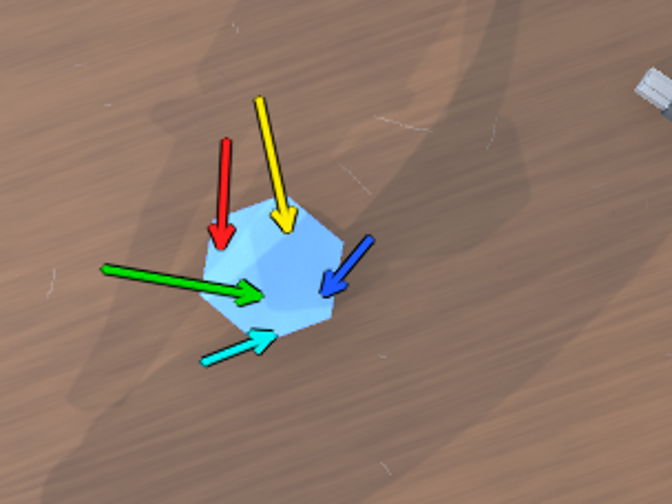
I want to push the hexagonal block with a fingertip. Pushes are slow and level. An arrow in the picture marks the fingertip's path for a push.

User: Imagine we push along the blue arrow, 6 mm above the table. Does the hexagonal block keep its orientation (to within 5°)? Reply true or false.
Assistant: false
